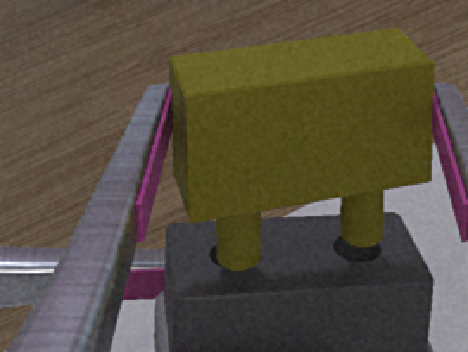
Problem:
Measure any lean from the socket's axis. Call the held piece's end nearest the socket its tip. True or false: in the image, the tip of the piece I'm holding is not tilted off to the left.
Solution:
True

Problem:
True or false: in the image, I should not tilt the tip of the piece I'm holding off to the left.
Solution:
False

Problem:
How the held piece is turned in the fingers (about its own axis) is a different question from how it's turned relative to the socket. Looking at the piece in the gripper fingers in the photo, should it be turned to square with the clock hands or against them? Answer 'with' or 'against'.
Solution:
with

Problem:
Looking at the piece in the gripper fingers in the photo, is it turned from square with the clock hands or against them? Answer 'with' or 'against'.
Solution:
against

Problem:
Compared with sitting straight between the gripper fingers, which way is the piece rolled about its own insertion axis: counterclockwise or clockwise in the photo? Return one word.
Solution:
counterclockwise

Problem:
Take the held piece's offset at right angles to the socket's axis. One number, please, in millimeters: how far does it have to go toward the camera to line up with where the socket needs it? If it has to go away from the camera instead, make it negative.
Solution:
-3 mm

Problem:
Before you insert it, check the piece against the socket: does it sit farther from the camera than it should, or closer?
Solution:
Closer

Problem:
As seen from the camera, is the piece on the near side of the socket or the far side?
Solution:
near

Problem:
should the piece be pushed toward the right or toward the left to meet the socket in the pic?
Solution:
toward the left

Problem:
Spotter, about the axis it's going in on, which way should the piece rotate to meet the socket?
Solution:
Clockwise

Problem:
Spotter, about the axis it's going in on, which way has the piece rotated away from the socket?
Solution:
Counterclockwise

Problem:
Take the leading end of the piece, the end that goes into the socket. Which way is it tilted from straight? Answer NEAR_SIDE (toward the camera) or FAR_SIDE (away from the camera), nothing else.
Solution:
FAR_SIDE

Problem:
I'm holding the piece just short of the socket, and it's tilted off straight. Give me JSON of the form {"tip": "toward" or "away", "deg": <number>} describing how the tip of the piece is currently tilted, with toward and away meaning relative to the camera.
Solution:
{"tip": "away", "deg": 2}

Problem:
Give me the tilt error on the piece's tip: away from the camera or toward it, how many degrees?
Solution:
Away from the camera, 2°
